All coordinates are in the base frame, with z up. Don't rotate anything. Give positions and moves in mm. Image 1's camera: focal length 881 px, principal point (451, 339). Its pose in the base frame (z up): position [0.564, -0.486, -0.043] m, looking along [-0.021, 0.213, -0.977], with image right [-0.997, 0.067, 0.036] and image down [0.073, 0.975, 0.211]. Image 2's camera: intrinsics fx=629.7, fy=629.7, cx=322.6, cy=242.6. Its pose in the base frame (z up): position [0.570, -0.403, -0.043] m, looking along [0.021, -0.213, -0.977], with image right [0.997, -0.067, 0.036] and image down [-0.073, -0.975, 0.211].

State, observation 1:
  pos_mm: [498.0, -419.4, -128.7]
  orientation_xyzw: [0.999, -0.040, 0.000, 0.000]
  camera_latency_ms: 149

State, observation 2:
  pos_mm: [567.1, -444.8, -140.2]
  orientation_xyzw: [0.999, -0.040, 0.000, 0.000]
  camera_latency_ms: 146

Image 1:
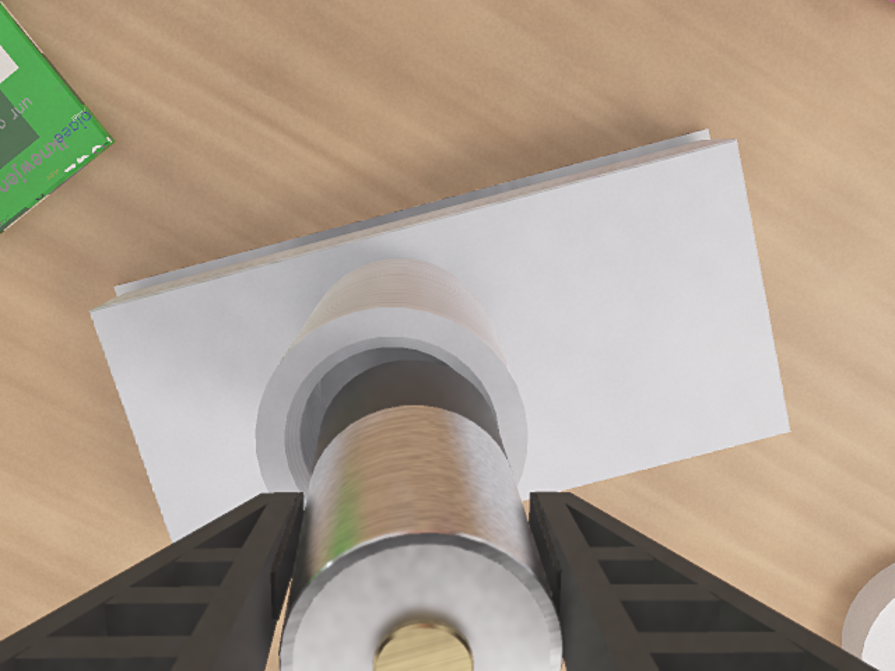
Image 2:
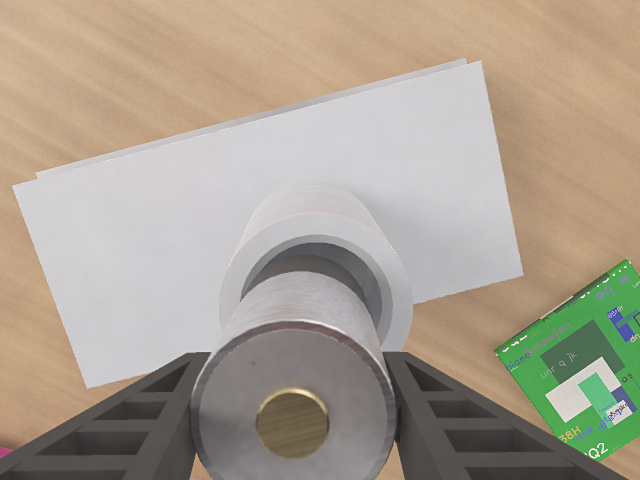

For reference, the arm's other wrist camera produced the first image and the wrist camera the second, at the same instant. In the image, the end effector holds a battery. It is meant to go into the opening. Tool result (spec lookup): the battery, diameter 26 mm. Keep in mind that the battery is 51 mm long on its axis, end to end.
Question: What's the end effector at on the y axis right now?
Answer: -444.8

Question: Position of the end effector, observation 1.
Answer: [498.0, -419.4, -128.7]
